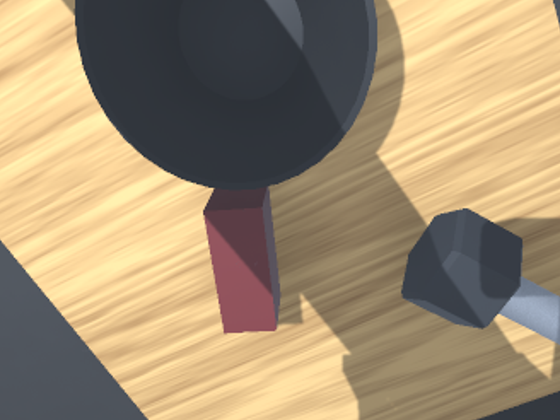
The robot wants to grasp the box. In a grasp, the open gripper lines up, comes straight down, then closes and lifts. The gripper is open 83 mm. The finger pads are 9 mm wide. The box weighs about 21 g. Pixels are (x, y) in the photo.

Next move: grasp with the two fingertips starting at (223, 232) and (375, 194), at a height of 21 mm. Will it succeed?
No
